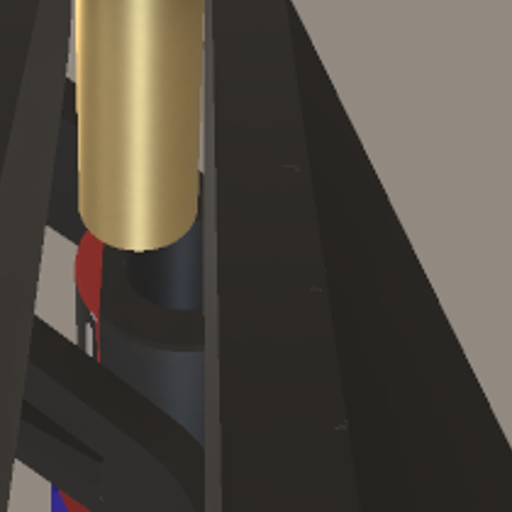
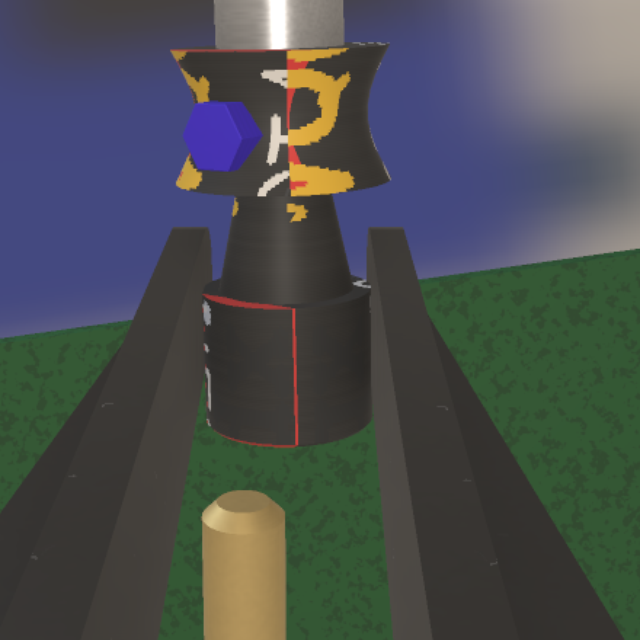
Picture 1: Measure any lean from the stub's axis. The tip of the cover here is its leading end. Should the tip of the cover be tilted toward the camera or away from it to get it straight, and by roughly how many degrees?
Toward the camera, 2°
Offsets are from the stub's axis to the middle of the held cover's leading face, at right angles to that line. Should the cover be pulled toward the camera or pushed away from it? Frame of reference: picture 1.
pulled
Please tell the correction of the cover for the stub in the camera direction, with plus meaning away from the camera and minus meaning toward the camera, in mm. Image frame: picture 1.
-3.0 mm
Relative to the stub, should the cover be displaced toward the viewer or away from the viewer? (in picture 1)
Toward the viewer
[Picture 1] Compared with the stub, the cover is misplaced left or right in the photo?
Right
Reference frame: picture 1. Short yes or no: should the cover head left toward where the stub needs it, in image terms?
Yes
